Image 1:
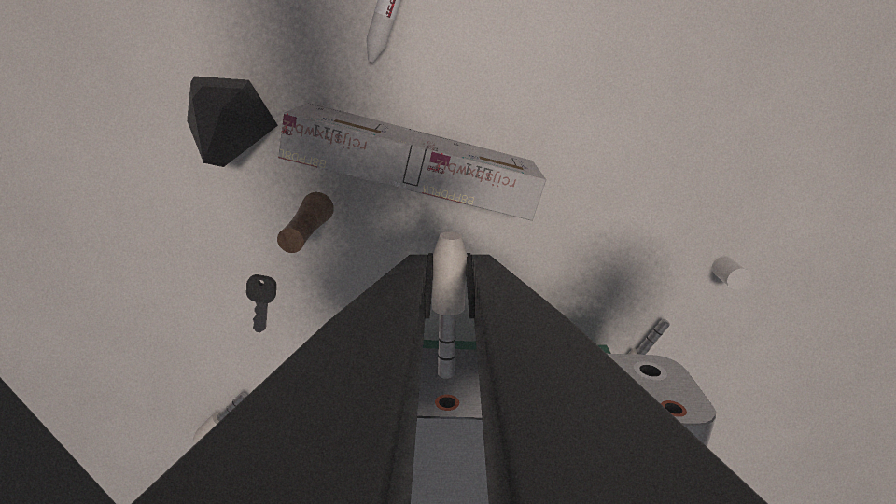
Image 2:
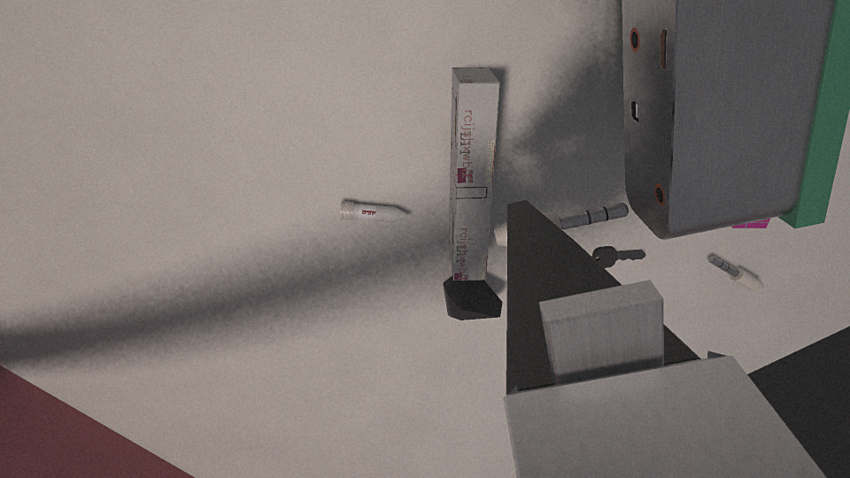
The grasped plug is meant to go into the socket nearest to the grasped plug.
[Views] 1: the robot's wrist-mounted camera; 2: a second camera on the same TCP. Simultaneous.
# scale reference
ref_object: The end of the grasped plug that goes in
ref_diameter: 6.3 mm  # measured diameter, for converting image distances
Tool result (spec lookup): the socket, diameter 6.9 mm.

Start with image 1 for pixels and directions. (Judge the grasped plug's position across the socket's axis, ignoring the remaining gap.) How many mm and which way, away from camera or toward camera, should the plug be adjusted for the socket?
4.3 mm away from the camera.
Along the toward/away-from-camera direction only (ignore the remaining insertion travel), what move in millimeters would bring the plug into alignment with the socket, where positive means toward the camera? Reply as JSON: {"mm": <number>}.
{"mm": -4.3}
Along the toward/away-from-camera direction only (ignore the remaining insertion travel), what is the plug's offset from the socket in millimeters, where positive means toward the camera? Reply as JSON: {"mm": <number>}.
{"mm": 4.3}
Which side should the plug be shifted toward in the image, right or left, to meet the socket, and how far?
Right, 0.9 mm
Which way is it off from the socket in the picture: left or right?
Left
